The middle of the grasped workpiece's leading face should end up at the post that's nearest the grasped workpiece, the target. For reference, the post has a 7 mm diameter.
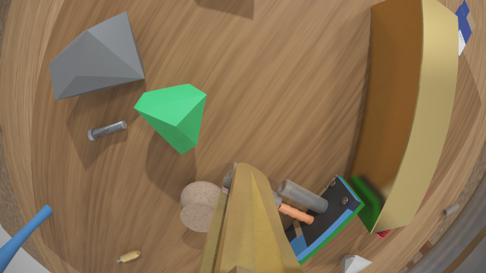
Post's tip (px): (278, 205)
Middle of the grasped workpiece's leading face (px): (277, 201)
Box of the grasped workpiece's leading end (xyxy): [272, 194, 282, 209]
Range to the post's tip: 13.3 cm
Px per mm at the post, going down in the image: 1.5
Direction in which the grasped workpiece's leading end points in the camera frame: [0.84, 0.50, 0.22]
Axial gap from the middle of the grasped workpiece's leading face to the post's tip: 3.0 mm

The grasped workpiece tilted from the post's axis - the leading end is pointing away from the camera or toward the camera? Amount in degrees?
Away, 3°

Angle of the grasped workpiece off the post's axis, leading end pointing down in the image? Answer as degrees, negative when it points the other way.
0

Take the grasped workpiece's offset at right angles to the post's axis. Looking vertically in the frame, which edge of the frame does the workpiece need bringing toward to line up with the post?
The bottom edge

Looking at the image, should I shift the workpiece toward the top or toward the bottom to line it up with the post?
Shift it toward the bottom of the image.
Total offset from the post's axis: 2.0 mm
